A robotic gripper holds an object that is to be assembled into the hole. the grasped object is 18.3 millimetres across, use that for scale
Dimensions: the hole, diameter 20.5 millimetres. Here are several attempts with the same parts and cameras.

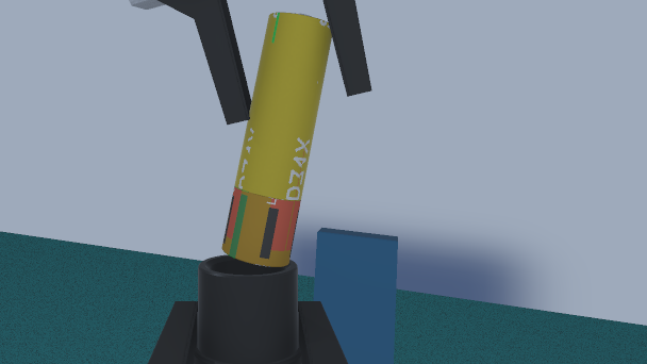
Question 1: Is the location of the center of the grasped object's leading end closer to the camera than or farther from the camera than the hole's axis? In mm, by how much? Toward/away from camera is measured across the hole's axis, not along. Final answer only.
Farther, 1 mm
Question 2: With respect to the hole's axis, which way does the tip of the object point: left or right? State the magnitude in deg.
Left, 12°
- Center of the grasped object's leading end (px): (255, 256)
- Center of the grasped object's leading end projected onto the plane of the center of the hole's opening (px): (255, 263)

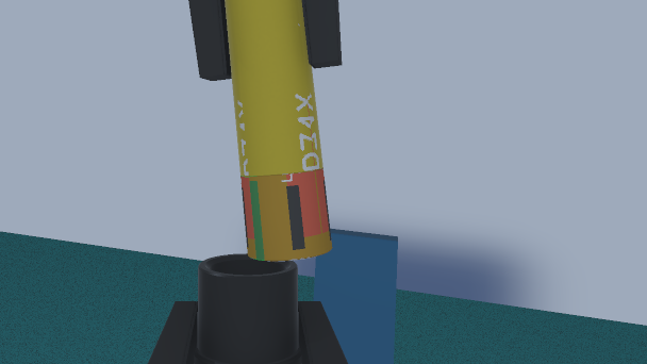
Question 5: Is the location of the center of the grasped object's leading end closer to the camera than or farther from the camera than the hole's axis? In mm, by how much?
Closer, 28 mm
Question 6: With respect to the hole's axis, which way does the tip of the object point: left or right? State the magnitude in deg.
Right, 5°
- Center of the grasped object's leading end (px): (289, 252)
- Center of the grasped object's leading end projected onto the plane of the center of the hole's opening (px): (290, 295)

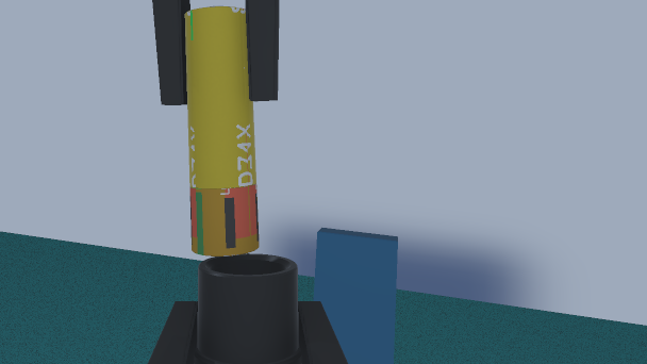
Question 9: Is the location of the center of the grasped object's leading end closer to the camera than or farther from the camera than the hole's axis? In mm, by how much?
Farther, 3 mm
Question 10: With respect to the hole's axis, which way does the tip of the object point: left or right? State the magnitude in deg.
Right, 2°
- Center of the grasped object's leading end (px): (225, 248)
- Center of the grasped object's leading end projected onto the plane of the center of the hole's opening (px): (225, 261)

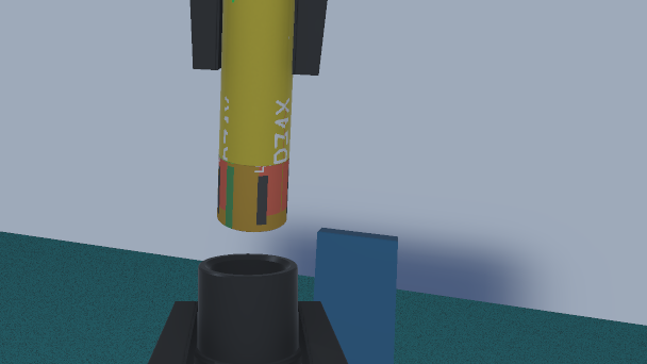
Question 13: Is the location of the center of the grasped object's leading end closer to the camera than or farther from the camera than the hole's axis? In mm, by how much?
Closer, 3 mm
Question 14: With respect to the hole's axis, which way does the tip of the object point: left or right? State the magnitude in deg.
Left, 2°
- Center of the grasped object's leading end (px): (251, 218)
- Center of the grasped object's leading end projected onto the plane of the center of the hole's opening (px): (251, 266)

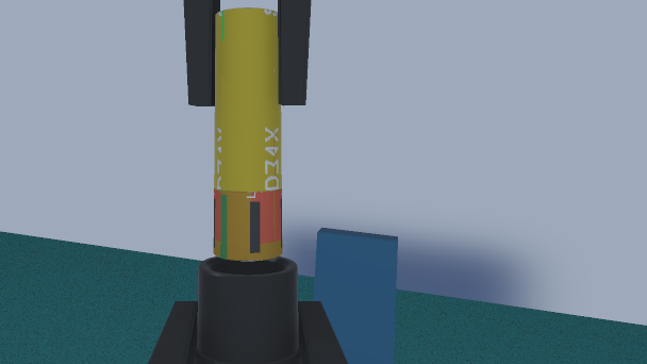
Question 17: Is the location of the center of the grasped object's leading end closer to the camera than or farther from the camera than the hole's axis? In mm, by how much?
0 mm
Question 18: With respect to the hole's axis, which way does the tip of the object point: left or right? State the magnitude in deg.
0°
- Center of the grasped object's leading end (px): (247, 254)
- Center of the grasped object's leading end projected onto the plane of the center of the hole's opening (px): (247, 264)

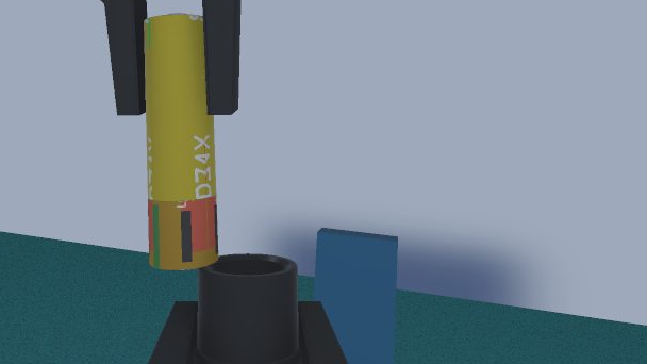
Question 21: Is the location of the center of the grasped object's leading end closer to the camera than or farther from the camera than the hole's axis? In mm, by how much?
Farther, 1 mm
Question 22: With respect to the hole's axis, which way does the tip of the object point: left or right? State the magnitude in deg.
Right, 2°
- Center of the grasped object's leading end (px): (184, 261)
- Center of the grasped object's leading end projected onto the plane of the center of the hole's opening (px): (184, 263)

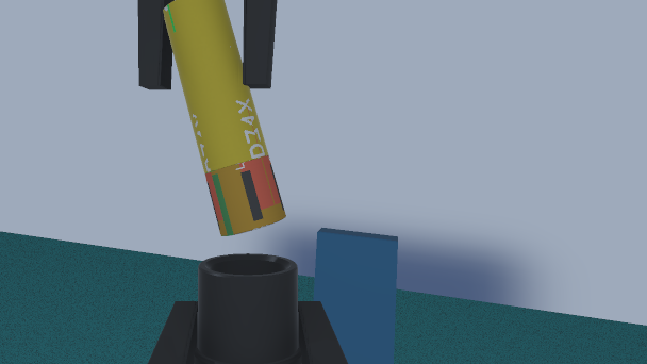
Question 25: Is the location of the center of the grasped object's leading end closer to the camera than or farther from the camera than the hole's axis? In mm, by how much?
Farther, 1 mm
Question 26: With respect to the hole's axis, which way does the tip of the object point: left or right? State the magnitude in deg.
Right, 16°
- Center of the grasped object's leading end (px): (253, 226)
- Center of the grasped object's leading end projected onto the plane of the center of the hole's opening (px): (254, 263)

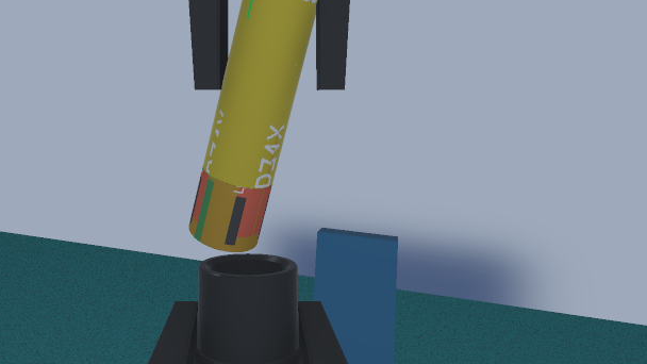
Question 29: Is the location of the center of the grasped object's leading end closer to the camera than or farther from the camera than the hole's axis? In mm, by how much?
Closer, 4 mm
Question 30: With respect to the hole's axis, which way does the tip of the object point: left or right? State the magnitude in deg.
Left, 13°
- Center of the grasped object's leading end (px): (223, 234)
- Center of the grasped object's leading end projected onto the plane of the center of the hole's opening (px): (222, 268)
